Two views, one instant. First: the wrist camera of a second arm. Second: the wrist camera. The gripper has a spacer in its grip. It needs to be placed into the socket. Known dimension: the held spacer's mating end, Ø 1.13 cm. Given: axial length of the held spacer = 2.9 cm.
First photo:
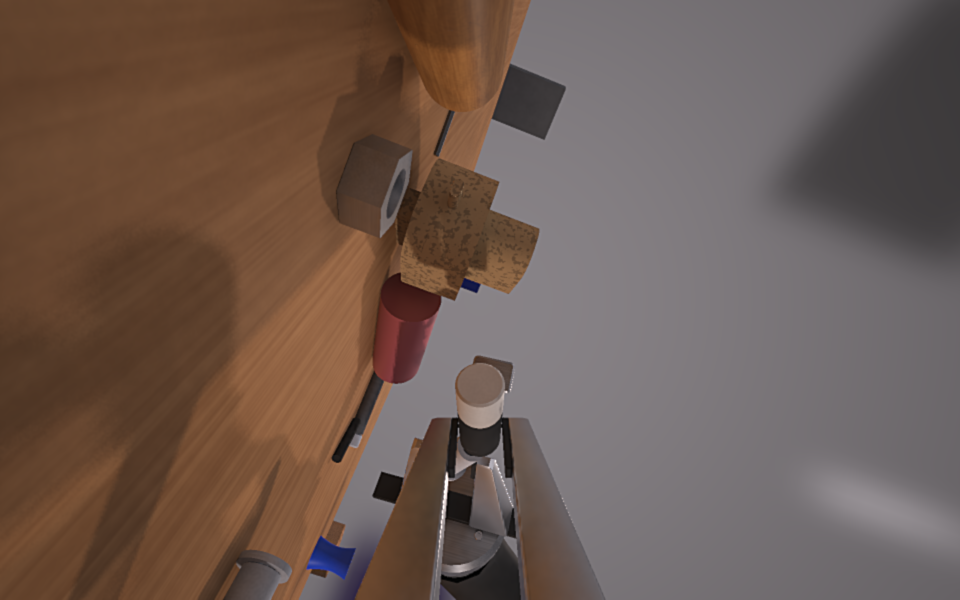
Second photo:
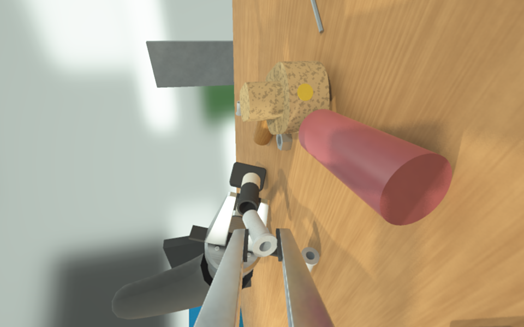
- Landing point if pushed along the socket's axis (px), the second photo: [251, 209]
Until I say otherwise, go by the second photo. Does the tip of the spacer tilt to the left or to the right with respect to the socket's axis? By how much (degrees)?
21° left
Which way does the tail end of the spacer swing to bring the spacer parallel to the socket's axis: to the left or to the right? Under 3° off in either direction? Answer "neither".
Left
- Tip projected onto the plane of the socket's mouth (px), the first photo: [471, 437]
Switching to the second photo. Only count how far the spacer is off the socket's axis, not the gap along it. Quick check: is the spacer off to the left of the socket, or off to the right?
It's off to the right.
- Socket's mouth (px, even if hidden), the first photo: [479, 436]
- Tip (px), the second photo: [250, 216]
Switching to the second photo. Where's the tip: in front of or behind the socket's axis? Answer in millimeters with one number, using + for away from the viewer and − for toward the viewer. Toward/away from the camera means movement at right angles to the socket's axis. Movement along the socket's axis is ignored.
+0.7
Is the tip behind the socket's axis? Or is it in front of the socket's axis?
Behind
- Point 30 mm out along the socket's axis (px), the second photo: [242, 240]
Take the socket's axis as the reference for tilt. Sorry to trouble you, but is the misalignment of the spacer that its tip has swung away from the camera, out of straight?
Yes
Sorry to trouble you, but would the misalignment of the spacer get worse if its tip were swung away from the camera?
Yes
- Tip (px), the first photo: [471, 445]
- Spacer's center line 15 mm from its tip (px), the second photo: [257, 231]
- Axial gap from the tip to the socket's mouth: 7.5 mm
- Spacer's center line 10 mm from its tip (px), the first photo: [463, 451]
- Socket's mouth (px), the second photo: [247, 208]
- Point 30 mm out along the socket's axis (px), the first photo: [479, 465]
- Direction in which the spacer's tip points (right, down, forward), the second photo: [-0.33, -0.39, 0.86]
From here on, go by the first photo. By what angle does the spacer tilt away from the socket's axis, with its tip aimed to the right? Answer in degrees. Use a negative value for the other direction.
+20
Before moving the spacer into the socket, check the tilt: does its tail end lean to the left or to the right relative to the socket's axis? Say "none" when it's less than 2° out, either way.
Left
